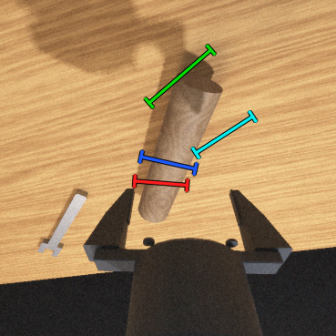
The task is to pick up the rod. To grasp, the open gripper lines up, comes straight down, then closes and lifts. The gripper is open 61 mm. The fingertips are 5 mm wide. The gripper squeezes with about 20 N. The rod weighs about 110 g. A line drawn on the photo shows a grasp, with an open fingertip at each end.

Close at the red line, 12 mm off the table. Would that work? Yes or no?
Yes
